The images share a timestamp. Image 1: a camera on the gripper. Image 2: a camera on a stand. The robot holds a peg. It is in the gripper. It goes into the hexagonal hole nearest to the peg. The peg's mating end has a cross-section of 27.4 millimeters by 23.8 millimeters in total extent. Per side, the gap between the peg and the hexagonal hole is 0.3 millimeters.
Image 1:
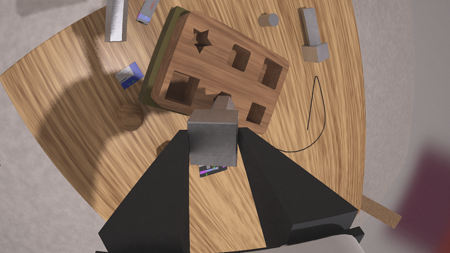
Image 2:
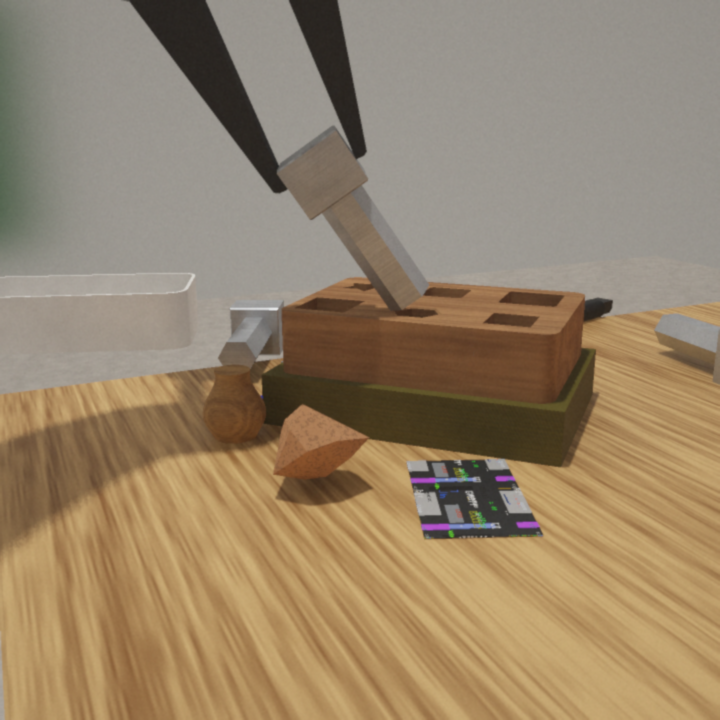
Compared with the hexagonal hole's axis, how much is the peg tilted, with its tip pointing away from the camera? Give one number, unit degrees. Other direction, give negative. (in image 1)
30

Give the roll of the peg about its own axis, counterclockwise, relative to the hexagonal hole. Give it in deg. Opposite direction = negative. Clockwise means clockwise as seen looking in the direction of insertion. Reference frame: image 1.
24

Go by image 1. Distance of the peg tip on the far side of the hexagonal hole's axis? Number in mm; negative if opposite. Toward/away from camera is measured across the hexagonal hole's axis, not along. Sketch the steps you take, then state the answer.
Image 1: tip at (223, 105), hexagonal hole at (223, 102)
Image 2: tip at (409, 297), hexagonal hole at (416, 311)
Let g be the gap along the axis, d the offset away from image 1's camera, and s the offset downward in image 1
s ≈ 3.0 mm
In image 1 it looks 1.7 mm out along the axis: 0.53 g + 0.85 d - 0.01 s = 1.7
In image 2 it looks 8.2 mm out along the axis: 0.97 g - 0.08 d - 0.21 s = 8.2
Solving: g = 8.8 mm, d = -3.5 mm
Final answer: -3.5

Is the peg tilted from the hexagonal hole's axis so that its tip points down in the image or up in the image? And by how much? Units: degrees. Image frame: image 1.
18° up
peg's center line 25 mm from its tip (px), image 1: (221, 112)
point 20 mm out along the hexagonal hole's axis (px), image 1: (231, 105)
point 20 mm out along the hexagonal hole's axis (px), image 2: (417, 278)
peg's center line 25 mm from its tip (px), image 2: (386, 263)
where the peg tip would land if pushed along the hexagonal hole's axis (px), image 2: (409, 312)
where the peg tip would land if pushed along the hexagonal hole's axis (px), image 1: (220, 103)

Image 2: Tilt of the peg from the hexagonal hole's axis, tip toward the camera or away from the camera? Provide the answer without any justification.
away

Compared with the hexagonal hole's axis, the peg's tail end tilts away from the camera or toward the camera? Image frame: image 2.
toward

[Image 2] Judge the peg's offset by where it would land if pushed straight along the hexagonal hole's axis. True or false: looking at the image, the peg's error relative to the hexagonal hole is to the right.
False
